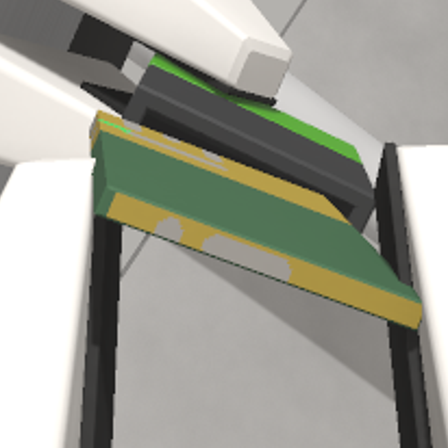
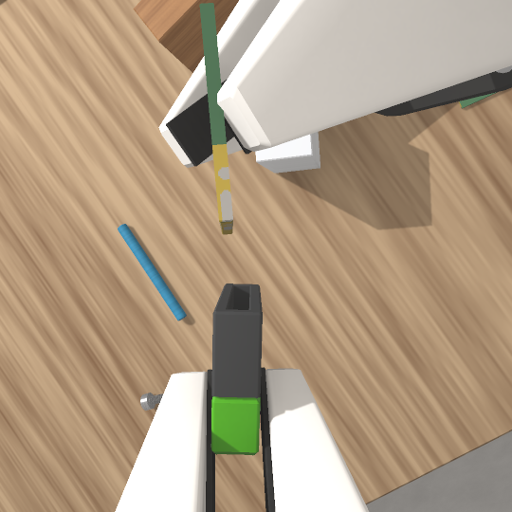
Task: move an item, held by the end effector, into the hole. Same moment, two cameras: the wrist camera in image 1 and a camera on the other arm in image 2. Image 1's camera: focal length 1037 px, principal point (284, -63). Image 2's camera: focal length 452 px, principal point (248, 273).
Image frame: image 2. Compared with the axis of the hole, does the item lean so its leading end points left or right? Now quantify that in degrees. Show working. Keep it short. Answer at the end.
Leading end at (227, 228)
30 mm back along its center line: (211, 55)
If it were straight, that would be at (230, 45)
The difference has a component of 19.3 px left
At about 5.95 px/mm, that's 19.3 / 5.95 = 3.2 mm
Its back end leans asin(3.2 / 30) = 6° that way, so its leading end points right
Final answer: 6 degrees right
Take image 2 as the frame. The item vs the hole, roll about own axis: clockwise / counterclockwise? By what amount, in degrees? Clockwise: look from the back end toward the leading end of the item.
3 degrees counterclockwise
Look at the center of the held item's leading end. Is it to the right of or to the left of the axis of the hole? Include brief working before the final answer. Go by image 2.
Leading end at (227, 228), hole at (240, 295)
Gap along the axis ≈ 12.5 mm
Pushed straight in, it lands at (225, 300)
Its miss has a component of 14.4 px left
Scale that way ≈ 5.5 px/mm
Offset = 14.4 / 5.5 = 2.6 mm
Final answer: left
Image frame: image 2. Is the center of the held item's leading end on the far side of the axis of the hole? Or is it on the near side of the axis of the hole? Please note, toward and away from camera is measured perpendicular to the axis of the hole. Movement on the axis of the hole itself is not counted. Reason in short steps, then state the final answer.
Image 2: leading end at (227, 228), hole at (240, 295)
Image 1: leading end at (208, 162), hole at (244, 172)
Let g be the gap along the axis, d the offset away from image 2's camera, and s the offset to the right in image 2
s ≈ -2.6 mm
In image 2 it looks 11.4 mm out along the axis: 0.98 g + 0.18 d = 11.4
In image 1 it looks -3.5 mm across the axis (right is positive): 0.91 d - 0.42 s = -3.5
Solving: g = 12.6 mm, d = -5.0 mm
Final answer: near side
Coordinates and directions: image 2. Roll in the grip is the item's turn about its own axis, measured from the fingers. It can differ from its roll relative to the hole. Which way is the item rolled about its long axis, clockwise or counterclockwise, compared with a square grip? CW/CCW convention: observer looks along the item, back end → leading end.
clockwise
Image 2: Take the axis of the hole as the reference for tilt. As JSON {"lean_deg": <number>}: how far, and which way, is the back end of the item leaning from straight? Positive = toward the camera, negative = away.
{"lean_deg": -7}
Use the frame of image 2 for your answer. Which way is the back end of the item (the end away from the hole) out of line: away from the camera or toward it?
Away from the camera
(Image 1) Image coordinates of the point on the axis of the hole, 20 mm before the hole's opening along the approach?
(245, 232)
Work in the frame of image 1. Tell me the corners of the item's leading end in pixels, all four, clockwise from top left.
(97, 108), (322, 195), (314, 214), (89, 129)
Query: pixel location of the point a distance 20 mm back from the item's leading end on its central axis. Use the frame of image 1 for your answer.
(239, 215)
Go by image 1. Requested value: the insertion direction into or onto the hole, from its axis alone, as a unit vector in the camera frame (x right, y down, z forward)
[-0.04, -0.04, 1.00]
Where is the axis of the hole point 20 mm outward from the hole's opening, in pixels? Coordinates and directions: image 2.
(242, 187)
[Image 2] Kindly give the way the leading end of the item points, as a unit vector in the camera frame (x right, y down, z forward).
[0.09, 1.00, 0.01]
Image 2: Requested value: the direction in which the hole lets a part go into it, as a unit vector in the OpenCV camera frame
[-0.02, 0.99, 0.13]
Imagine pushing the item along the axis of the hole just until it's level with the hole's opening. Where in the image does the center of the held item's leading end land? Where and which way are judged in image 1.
(212, 133)
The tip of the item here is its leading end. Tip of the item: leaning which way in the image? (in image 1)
Left
